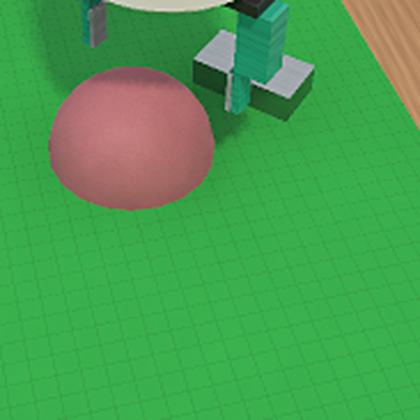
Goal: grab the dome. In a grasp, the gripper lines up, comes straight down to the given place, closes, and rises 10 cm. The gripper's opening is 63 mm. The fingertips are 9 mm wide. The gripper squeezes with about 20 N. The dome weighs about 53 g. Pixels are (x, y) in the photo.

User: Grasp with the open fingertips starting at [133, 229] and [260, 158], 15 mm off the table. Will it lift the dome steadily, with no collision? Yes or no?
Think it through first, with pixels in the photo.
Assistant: Way in: clear.
Between the pads: nothing. They close 11 mm to the side of it.
Answer: No
